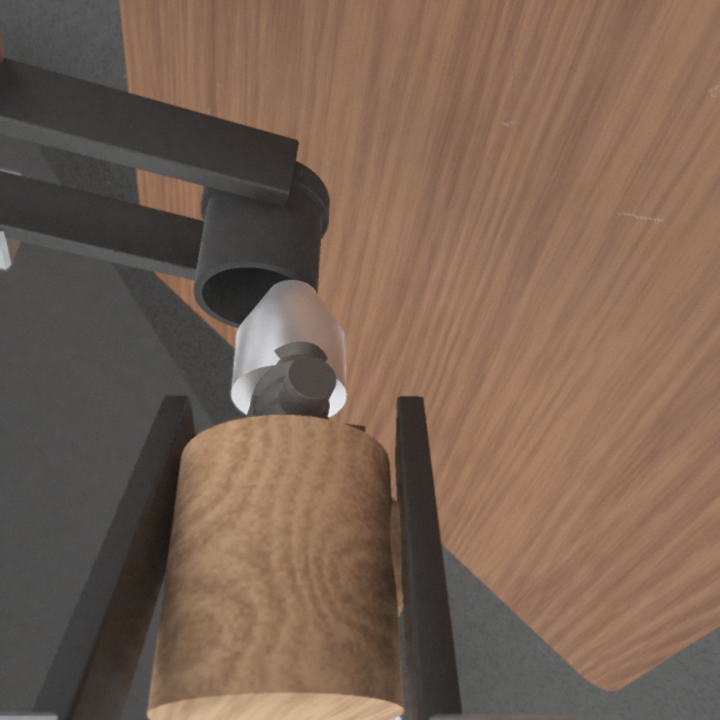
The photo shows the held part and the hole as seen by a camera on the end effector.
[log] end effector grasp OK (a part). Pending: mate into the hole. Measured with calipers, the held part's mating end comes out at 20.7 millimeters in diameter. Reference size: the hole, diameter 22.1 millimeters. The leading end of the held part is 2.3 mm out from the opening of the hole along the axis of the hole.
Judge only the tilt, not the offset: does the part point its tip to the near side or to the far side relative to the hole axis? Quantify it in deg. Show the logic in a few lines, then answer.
If it were straight, the part would be seen about 56° from end-on
It's seen about 50° from end-on
Its tail end leans 56 - 50 = 6° to the near side, so its tip points to the far side
Answer: 6 degrees to the far side
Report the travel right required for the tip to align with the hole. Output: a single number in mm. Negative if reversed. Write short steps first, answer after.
Tip at (292, 295), hole at (255, 299)
Gap along the axis ≈ 2.3 mm
Pushed straight in, it lands at (293, 286)
Its miss has a component of 36.3 px right
Scale that way ≈ 4.91 px/mm
Offset = 36.3 / 4.91 = 7.4 mm
Answer: -7.4
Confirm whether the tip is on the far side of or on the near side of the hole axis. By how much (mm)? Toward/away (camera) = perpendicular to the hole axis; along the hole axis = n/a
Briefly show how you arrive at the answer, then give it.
Tip at (292, 295), hole at (255, 299)
Gap along the axis ≈ 2.3 mm
Pushed straight in, it lands at (293, 286)
Its miss has a component of 17.0 px to the near side
Scale that way ≈ 2.75 px/mm
Offset = 17.0 / 2.75 = 6.2 mm
Answer: 6.2 mm to the near side
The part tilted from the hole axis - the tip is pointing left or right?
left
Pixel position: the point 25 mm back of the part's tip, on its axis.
(289, 402)
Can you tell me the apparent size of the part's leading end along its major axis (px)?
48
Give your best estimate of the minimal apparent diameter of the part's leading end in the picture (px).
31
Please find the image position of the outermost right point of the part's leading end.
(316, 298)
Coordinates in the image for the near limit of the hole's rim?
(257, 268)
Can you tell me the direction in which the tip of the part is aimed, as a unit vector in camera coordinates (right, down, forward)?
[-0.03, -0.82, 0.57]
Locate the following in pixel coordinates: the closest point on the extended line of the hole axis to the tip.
(254, 308)
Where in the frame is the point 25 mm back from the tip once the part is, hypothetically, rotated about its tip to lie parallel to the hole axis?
(283, 408)
